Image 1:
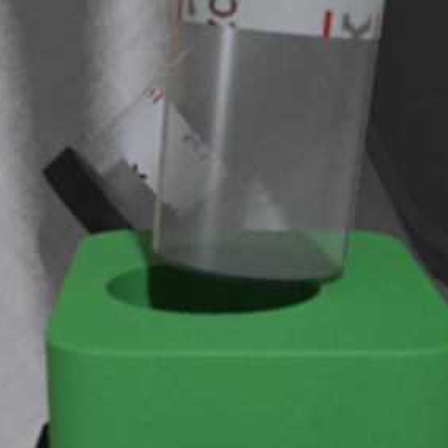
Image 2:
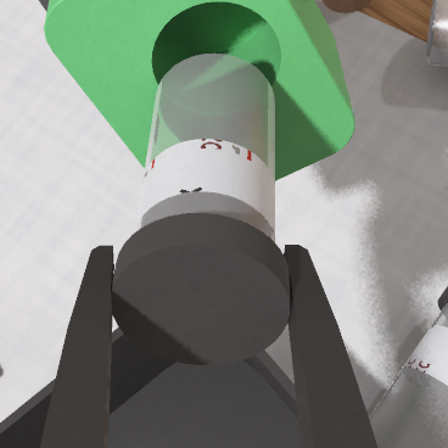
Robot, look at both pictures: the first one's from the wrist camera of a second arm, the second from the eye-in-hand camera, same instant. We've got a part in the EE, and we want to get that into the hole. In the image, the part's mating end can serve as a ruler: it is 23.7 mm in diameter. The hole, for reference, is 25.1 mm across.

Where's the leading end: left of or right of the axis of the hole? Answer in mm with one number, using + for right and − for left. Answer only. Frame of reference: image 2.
-0.7
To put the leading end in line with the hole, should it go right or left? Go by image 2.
right
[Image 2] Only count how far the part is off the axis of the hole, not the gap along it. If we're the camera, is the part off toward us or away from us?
away from us
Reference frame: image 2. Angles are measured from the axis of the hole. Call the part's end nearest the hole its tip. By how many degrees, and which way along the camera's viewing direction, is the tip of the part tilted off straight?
2° toward the camera
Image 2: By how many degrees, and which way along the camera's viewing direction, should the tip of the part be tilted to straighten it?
2° away from the camera
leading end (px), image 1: (248, 262)
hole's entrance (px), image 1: (213, 285)
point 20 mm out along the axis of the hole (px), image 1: (214, 108)
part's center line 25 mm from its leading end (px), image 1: (272, 47)
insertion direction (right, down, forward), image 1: [0.00, 0.93, 0.37]
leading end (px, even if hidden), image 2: (215, 101)
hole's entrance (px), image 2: (216, 61)
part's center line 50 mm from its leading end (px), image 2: (201, 284)
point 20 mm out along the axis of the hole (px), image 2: (220, 119)
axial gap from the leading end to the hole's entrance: 1.1 mm
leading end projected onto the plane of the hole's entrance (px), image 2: (215, 98)
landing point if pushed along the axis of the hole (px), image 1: (248, 271)
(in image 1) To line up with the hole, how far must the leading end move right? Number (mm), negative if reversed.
-4.2
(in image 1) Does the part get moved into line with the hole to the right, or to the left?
left
